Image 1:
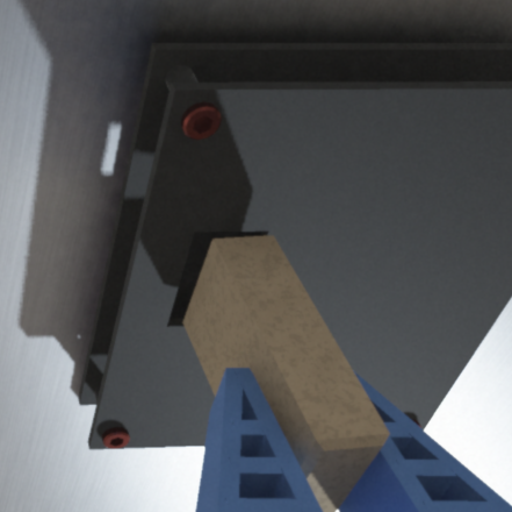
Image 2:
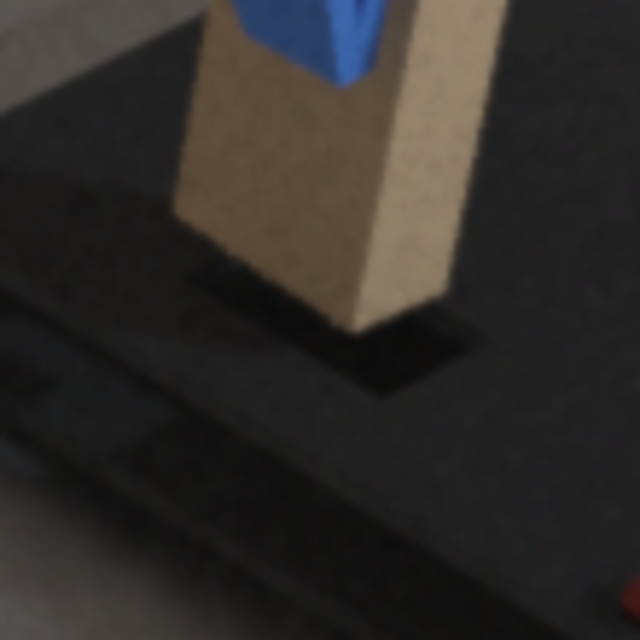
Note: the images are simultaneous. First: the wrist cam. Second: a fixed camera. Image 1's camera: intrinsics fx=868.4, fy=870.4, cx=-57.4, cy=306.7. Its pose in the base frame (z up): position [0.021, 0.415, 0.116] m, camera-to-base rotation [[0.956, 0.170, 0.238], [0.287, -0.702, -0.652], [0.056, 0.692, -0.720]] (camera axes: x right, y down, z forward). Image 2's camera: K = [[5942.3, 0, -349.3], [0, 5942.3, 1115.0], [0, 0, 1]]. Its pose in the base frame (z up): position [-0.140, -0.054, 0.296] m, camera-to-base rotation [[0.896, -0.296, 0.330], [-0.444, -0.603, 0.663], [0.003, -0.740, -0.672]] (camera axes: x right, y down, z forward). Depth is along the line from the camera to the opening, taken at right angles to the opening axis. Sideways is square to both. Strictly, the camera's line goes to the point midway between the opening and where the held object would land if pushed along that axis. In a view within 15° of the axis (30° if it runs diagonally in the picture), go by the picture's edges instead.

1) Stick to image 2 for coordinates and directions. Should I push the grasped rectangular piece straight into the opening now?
No. Tilt the grasped rectangular piece's back end 5° left, pivoting on its leading end. Shift the grasped rectangular piece 3 mm right and 2 mm towards the camera. Then push it straight in.
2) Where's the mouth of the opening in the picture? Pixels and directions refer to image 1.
(215, 281)
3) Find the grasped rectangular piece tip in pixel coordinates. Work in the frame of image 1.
(223, 276)
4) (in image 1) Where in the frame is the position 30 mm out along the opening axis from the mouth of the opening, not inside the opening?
(263, 394)
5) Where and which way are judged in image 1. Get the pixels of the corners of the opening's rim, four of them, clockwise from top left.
(194, 232), (269, 231), (234, 325), (166, 326)
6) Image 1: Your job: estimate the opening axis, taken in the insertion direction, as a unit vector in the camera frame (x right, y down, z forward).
[-0.06, -0.69, 0.72]
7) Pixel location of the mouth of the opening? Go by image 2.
(334, 307)
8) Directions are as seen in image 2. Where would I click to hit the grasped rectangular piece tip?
(305, 262)
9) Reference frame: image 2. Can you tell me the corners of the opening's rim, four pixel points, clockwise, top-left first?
(177, 277), (289, 218), (494, 338), (382, 401)
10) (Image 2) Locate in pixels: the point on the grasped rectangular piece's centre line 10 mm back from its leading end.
(323, 168)
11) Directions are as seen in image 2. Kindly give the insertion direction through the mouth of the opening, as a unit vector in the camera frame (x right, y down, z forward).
[0.00, 0.74, 0.67]
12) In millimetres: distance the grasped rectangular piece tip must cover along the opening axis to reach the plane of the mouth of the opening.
3 mm
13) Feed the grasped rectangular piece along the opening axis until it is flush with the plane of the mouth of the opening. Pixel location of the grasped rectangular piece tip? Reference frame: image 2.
(303, 290)
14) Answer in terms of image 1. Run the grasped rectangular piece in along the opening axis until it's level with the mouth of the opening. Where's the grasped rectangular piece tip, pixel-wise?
(219, 266)
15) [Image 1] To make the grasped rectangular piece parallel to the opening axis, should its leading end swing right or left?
Right
